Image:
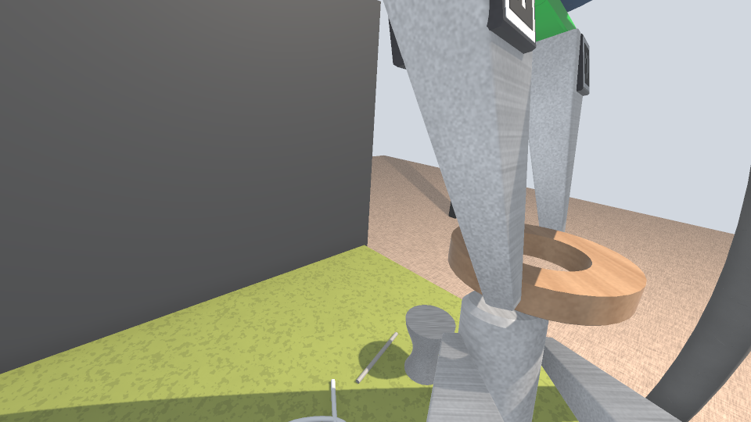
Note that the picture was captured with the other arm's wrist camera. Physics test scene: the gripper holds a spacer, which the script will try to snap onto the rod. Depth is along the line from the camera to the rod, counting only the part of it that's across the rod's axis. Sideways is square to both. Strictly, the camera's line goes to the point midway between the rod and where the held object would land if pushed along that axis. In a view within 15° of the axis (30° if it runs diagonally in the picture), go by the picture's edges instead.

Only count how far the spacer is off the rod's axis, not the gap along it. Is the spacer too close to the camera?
Yes.
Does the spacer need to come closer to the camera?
No.
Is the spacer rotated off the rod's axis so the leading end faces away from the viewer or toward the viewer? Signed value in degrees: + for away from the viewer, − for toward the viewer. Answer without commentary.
7
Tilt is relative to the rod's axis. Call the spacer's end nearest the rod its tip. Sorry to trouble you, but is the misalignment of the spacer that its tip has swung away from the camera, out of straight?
Yes
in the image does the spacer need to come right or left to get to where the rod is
left
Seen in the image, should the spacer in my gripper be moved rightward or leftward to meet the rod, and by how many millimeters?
Leftward, 5.9 mm
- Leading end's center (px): (530, 272)
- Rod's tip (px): (503, 302)
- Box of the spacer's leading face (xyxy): [448, 240, 635, 326]
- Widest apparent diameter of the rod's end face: 75 px
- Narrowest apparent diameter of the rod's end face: 26 px
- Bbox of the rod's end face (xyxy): [468, 288, 541, 320]
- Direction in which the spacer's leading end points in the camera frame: [-0.06, 0.95, 0.31]
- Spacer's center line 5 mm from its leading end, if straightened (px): (533, 256)
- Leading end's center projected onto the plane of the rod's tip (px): (524, 310)
